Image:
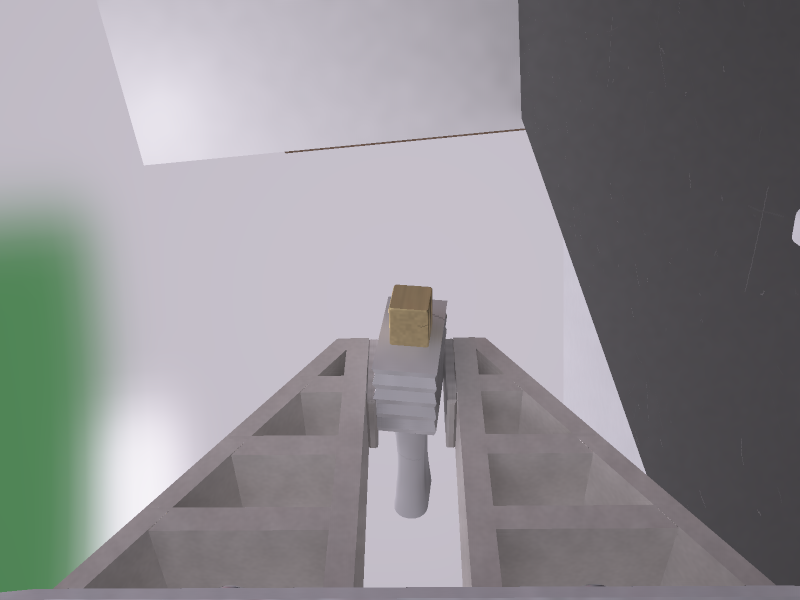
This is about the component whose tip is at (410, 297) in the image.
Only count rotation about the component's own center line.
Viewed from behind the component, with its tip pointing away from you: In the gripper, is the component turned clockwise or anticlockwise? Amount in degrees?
7 degrees anticlockwise
